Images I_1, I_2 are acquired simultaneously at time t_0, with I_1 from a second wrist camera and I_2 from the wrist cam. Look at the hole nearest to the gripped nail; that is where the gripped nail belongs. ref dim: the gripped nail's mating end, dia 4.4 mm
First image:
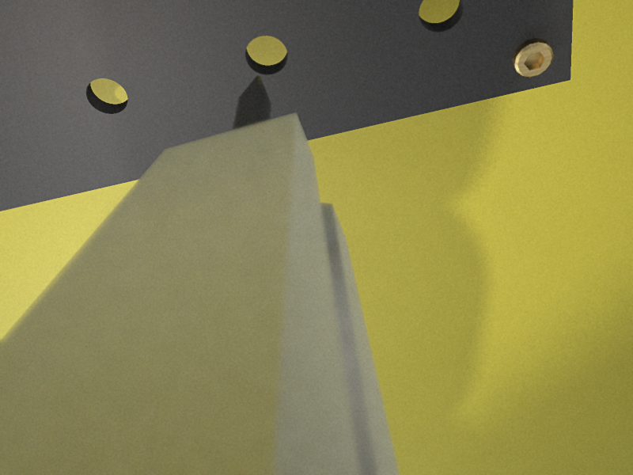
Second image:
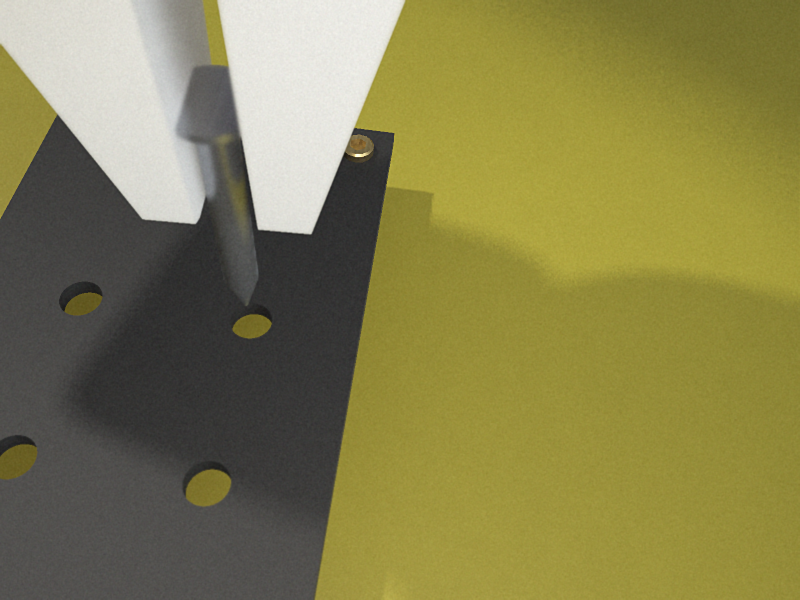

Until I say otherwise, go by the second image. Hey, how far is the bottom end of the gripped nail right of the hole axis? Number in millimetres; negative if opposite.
0
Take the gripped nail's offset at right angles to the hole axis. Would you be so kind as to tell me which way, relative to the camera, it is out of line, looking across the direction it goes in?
Toward the camera
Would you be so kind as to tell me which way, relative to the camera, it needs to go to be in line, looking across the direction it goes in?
Away from the camera
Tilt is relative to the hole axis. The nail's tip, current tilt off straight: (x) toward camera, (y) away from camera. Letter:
y
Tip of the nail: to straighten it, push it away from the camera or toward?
Toward
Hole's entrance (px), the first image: [266, 55]
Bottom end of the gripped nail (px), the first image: [258, 77]
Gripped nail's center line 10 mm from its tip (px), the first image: [251, 121]
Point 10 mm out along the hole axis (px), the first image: [264, 93]
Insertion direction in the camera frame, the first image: [-0.02, -0.70, 0.71]
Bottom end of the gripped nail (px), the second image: [245, 303]
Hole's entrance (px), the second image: [251, 320]
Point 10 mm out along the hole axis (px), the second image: [243, 278]
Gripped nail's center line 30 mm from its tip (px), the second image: [218, 147]
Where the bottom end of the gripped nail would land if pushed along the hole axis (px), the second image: [249, 326]
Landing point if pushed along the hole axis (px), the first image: [259, 57]
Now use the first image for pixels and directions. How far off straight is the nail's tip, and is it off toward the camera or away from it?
2°, toward the camera
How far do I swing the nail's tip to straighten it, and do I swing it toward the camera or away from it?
2°, away from the camera
